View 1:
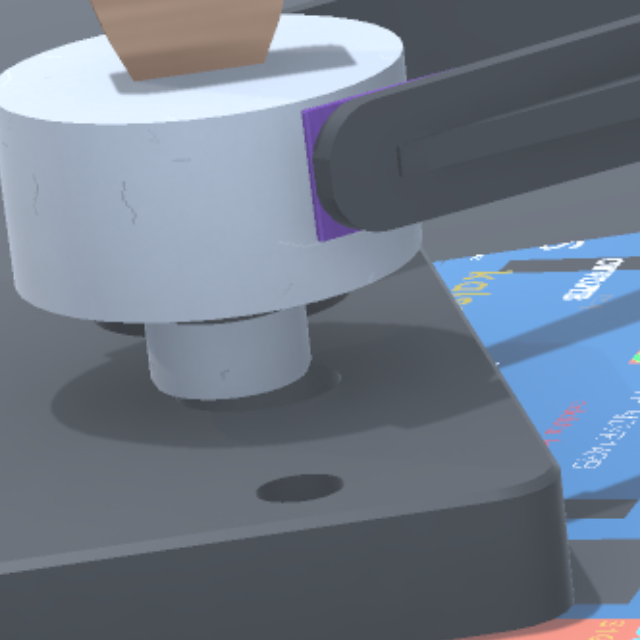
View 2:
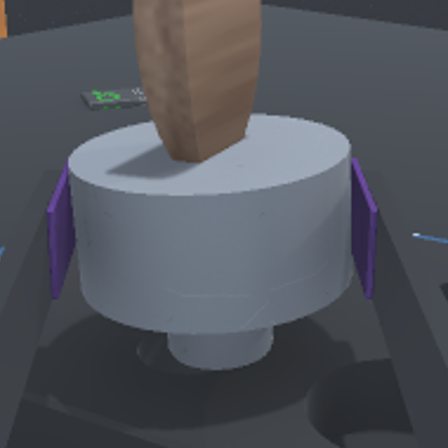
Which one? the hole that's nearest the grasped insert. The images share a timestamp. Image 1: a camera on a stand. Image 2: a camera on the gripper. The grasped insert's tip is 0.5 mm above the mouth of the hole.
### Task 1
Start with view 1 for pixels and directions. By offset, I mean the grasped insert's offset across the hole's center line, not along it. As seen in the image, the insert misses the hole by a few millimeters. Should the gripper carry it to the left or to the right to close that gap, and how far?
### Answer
To the right, 2.5 mm
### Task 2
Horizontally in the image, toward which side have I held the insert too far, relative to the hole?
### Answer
The left.
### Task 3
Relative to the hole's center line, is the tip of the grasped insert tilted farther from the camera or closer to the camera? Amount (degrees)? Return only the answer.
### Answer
Farther, 2 deg
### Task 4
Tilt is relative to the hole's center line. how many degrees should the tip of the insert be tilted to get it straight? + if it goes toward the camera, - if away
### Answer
+2°
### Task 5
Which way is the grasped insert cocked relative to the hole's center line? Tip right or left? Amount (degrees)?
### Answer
Left, 1 deg
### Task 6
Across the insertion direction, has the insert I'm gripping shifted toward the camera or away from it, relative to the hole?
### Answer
It has shifted away from the camera.
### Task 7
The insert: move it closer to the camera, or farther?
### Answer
Closer
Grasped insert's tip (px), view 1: (231, 374)
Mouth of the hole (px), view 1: (258, 386)
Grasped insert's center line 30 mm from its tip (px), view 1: (197, 82)
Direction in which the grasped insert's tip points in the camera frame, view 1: [0.11, 0.93, 0.34]
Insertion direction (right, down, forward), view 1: [0.12, 0.95, 0.30]
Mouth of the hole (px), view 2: (190, 347)
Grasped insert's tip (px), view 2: (221, 345)
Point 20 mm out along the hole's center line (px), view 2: (186, 227)
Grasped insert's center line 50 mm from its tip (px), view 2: (200, 21)
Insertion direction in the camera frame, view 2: [0.02, 0.94, 0.35]
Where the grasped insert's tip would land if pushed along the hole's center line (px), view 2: (221, 348)
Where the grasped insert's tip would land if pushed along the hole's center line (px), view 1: (232, 378)
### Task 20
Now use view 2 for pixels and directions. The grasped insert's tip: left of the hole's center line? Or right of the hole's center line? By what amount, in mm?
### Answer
Right, 4.7 mm
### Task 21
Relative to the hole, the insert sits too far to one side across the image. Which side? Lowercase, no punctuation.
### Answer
right
